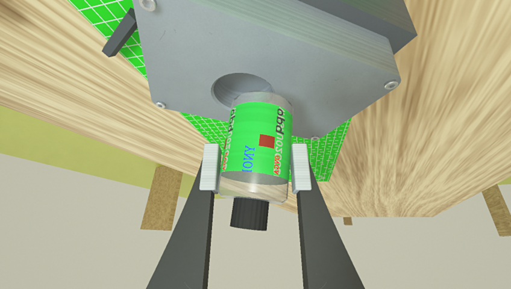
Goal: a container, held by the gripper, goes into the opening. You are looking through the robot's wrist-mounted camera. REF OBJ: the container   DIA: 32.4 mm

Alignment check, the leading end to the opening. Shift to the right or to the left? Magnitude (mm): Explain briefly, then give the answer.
Leading end at (262, 105), opening at (243, 96)
Gap along the axis ≈ 12.7 mm
Pushed straight in, it lands at (263, 87)
Its miss has a component of 19.5 px to the right
Scale that way ≈ 1.73 px/mm
Offset = 19.5 / 1.73 = 11.3 mm
Final answer: 11.3 mm left

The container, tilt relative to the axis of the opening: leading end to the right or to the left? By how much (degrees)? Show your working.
Leading end at (262, 105)
50 mm back along its center line: (251, 202)
If it were straight, that would be at (258, 202)
The difference has a component of 7.1 px to the left
At about 2.26 px/mm, that's 7.1 / 2.26 = 3.1 mm
Its back end leans asin(3.1 / 50) = 4° that way, so its leading end points to the right
Final answer: 4° right

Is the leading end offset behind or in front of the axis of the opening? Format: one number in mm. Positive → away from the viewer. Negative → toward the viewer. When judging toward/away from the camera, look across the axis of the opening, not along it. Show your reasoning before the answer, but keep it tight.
Leading end at (262, 105), opening at (243, 96)
Gap along the axis ≈ 12.7 mm
Pushed straight in, it lands at (263, 87)
Its miss has a component of 10.6 px toward the viewer
Scale that way ≈ 1.11 px/mm
Offset = 10.6 / 1.11 = 9.5 mm
Final answer: -9.5

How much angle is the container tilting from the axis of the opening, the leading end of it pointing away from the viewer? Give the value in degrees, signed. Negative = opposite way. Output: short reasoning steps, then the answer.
If it were straight, the container would be seen about 55° from end-on
It's seen about 61° from end-on
Its back end leans 61 - 55 = 6° away from the viewer, so its leading end points toward the viewer
Final answer: -6

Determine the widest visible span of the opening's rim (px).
60

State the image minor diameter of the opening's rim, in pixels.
37

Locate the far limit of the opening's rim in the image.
(243, 112)

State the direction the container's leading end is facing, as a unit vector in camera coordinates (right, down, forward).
[0.11, -0.94, 0.32]
